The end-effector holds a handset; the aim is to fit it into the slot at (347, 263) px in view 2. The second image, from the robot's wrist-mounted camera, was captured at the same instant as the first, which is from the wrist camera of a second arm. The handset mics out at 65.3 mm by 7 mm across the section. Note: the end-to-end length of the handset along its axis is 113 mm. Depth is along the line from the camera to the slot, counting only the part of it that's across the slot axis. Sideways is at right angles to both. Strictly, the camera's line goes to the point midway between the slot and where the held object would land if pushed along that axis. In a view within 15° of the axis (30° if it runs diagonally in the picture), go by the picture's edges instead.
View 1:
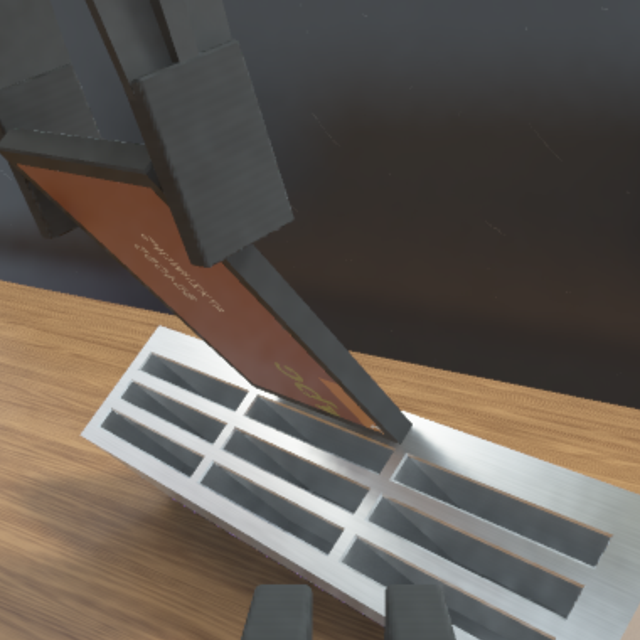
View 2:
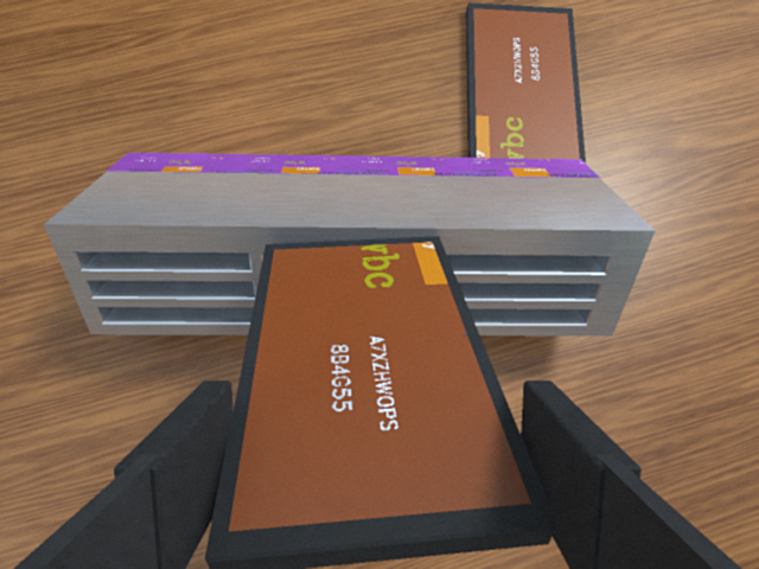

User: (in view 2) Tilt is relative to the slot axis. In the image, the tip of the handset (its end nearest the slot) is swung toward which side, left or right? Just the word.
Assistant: left

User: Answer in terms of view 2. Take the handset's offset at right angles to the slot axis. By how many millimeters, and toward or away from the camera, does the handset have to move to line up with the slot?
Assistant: 8.8 mm away from the camera.

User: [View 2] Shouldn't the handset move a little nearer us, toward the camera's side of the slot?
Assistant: No

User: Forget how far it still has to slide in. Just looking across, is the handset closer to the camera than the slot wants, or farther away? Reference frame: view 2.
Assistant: closer

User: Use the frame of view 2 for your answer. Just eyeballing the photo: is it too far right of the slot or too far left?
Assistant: It's too far right.

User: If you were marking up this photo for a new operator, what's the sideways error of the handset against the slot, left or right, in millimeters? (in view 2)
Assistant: Right, 2.1 mm

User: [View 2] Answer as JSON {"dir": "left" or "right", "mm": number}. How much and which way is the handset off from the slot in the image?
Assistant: {"dir": "right", "mm": 2.1}
